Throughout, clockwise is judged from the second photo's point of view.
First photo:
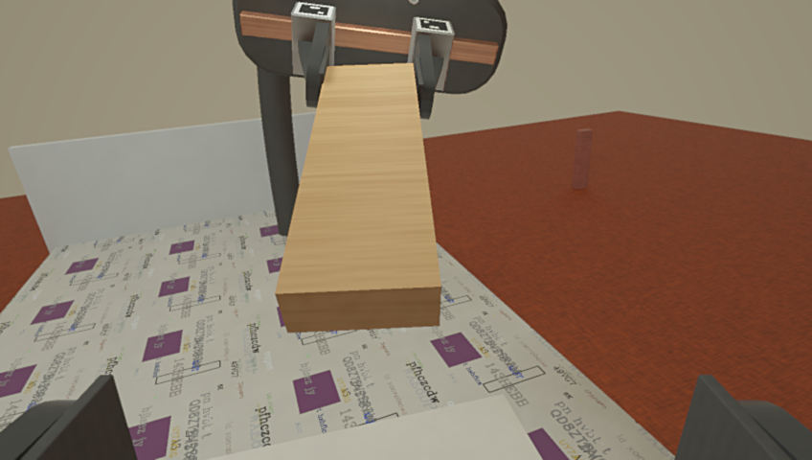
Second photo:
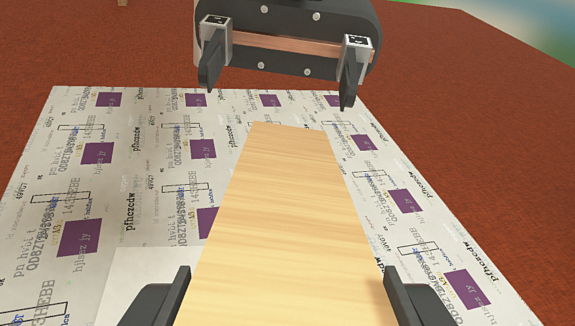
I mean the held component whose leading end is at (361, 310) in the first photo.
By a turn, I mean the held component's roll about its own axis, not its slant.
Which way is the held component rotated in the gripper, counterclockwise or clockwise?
clockwise
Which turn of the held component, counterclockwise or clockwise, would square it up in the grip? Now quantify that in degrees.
counterclockwise, 9°
